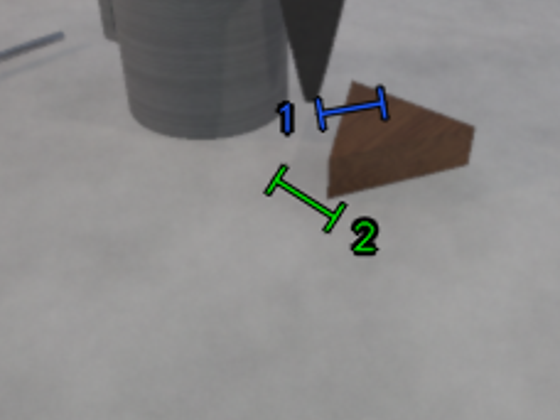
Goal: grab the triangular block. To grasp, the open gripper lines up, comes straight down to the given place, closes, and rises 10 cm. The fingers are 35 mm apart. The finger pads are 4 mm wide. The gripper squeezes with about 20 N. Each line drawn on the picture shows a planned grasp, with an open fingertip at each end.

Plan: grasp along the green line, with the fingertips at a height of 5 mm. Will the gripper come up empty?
Yes.
